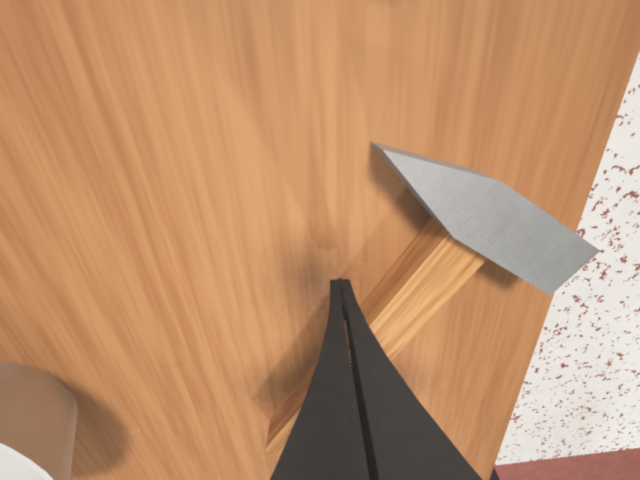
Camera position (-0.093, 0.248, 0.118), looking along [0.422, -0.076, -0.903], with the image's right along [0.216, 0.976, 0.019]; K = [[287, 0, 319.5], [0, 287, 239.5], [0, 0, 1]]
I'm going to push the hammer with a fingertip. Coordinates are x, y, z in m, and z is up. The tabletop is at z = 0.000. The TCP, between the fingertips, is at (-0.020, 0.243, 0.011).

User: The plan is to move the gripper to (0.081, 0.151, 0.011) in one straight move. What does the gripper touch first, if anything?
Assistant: Nothing

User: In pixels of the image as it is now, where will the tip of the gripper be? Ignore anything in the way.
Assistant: (223, 445)

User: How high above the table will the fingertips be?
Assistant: 0.011 m

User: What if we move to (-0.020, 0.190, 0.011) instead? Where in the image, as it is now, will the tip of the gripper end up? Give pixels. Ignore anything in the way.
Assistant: (225, 306)

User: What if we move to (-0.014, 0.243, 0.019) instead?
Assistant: (343, 305)
